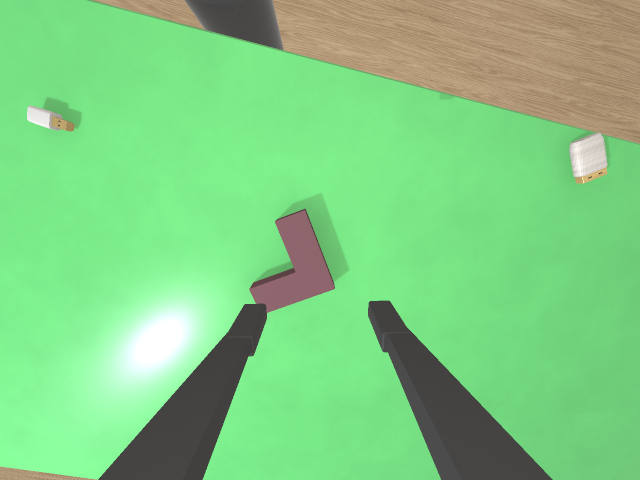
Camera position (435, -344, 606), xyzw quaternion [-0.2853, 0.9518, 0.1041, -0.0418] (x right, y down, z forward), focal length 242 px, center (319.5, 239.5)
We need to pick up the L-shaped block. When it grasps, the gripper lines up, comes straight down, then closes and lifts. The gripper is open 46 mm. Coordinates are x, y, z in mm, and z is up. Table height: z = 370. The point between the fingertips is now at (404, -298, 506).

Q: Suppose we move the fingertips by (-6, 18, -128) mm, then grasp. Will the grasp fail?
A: No.

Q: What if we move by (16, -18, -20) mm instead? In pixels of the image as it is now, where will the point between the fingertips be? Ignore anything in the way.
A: (309, 248)

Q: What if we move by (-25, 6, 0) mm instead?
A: (354, 346)
